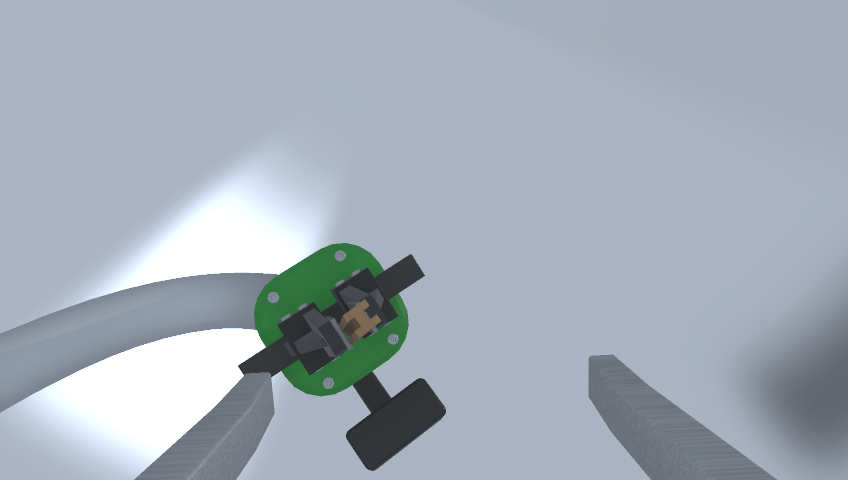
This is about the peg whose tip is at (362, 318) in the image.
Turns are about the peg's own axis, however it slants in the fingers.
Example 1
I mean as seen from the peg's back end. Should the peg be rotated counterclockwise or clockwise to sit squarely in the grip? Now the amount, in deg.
counterclockwise, 4.0 degrees
